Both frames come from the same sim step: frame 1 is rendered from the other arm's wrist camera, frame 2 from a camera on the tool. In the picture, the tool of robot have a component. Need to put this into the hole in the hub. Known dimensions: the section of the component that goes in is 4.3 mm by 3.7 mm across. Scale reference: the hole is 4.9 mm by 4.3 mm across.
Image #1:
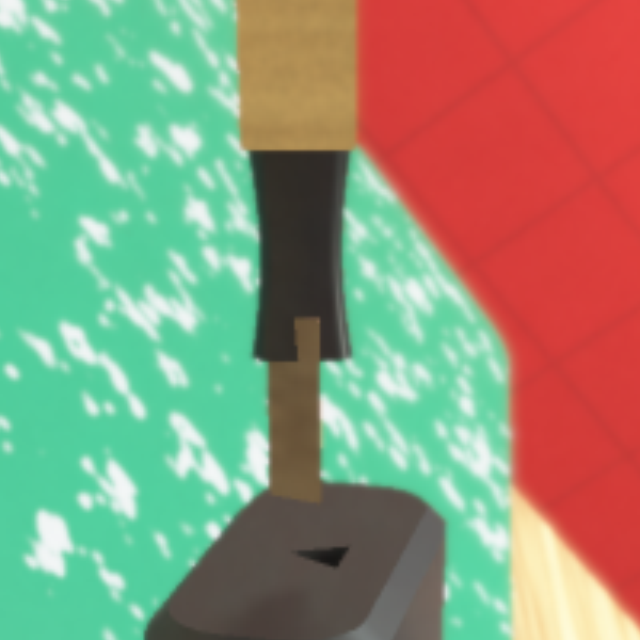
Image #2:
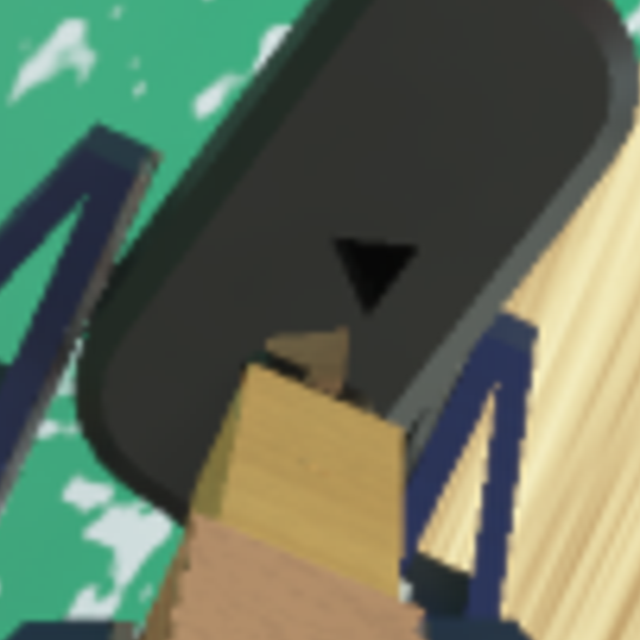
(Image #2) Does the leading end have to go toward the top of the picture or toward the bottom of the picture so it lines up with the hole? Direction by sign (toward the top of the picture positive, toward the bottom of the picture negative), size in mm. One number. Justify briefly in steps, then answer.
Leading end at [310, 356], hole at [372, 267]
Gap along the axis ≈ 6.3 mm
Pushed straight in, it lands at [312, 331]
Its miss has a component of 64.1 px toward the bottom of the picture
Scale that way ≈ 18.09 px/mm
Offset = 64.1 / 18.09 = 3.5 mm
Answer: 3.5

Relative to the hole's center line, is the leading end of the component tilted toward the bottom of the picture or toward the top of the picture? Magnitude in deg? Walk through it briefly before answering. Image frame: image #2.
Leading end at [310, 356]
50 mm back along its center line: [281, 594]
If it were straight, that would be at [299, 613]
The difference has a component of 18.4 px toward the top of the picture
At about 23.69 px/mm, that's 18.4 / 23.69 = 0.8 mm
Its rear end leans asin(0.8 / 50) = 1° that way, so its leading end points toward the bottom of the picture
Answer: 1 deg down

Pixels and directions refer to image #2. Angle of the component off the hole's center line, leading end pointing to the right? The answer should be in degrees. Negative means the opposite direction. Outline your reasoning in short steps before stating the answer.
Leading end at [310, 356]
50 mm back along its center line: [281, 594]
If it were straight, that would be at [299, 613]
The difference has a component of 18.1 px to the left
At about 24.84 px/mm, that's 18.1 / 24.84 = 0.7 mm
Its rear end leans asin(0.7 / 50) = 1° that way, so its leading end points to the right
Answer: 1

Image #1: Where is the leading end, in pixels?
[304, 494]

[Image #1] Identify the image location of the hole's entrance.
[325, 555]

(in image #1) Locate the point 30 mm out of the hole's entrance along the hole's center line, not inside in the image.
[329, 145]

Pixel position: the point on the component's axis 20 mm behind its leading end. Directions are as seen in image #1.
[300, 211]

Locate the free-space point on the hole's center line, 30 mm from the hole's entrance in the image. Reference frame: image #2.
[376, 387]

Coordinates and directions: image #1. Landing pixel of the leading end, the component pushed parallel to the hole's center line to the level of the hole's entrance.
[303, 577]
